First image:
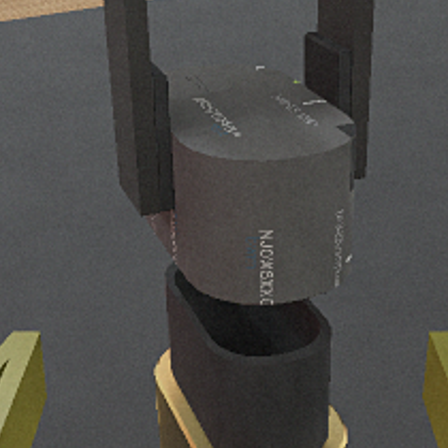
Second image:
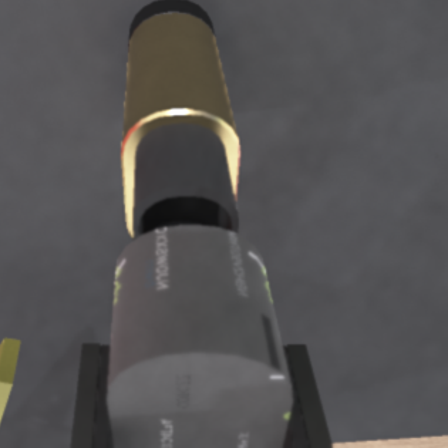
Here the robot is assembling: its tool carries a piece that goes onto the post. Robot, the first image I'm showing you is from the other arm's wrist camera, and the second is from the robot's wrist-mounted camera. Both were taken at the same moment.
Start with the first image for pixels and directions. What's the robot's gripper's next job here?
It's lined up and straight, so guide it straight on.
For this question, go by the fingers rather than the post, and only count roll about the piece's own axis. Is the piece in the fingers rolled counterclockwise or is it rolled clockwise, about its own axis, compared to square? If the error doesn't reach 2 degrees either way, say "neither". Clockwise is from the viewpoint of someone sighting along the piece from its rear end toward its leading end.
neither
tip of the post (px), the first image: [243, 300]
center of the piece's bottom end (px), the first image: [242, 237]
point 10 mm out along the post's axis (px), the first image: [242, 249]
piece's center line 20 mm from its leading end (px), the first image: [239, 123]
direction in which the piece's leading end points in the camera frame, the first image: [0.02, 0.87, 0.50]
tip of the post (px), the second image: [184, 260]
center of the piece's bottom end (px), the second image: [188, 310]
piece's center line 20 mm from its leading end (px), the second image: [195, 419]
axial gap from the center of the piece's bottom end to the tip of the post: 12 mm
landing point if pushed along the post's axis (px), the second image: [184, 260]
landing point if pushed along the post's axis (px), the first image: [243, 300]
